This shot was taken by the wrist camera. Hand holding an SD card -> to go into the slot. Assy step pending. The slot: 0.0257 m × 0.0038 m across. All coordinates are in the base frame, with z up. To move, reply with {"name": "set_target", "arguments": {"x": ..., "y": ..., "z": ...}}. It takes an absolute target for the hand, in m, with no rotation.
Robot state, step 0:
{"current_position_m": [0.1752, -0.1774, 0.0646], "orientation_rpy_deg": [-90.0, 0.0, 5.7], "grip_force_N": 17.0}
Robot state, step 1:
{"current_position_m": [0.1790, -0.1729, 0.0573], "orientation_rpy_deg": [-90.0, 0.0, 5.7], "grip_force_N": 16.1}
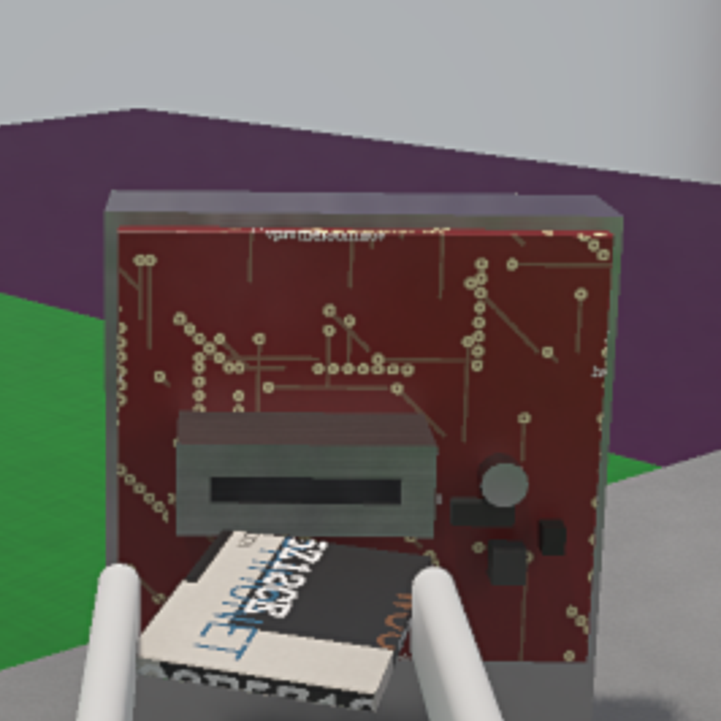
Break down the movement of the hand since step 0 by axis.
[0.0038, 0.0045, -0.0073]
